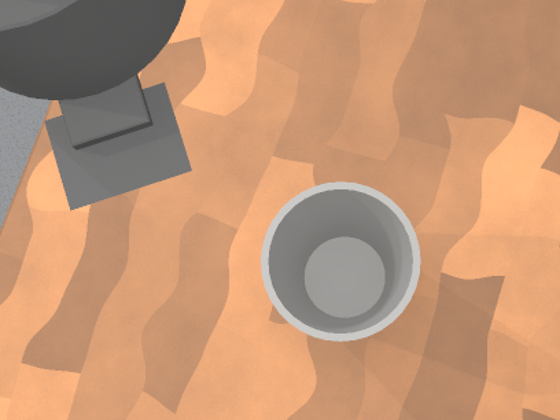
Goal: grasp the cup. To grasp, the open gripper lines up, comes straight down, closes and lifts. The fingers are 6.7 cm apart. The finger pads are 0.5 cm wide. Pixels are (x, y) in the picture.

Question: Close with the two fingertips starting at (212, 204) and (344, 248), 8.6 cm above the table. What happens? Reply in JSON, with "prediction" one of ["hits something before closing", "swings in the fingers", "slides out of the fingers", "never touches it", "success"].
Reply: {"prediction": "success"}
